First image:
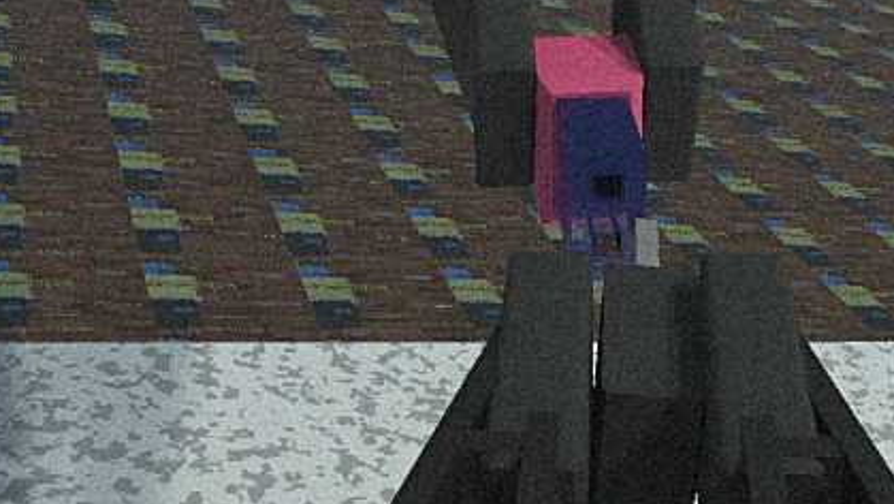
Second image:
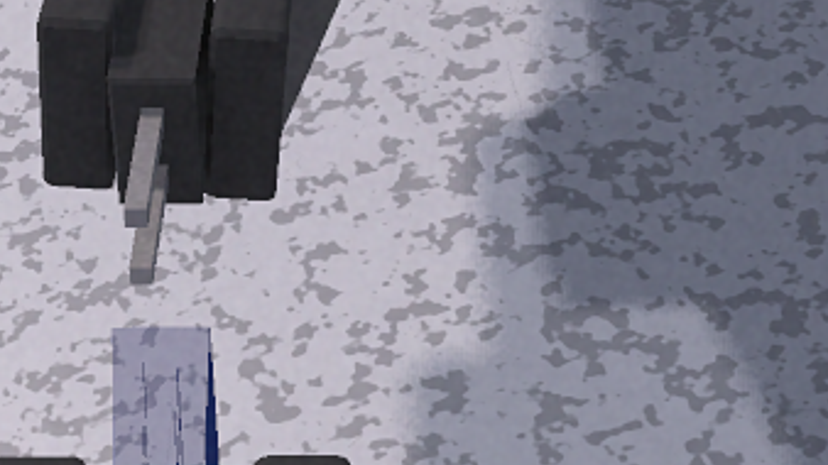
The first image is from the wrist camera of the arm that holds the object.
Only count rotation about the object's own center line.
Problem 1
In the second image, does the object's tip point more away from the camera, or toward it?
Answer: Toward

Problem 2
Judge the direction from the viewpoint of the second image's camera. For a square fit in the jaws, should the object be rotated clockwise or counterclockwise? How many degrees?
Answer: Clockwise, 4.4°

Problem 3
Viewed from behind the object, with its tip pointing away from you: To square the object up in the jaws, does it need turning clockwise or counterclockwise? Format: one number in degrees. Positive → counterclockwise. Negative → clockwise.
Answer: 4.4

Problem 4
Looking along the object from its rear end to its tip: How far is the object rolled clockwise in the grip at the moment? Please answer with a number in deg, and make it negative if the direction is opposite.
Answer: 4.4
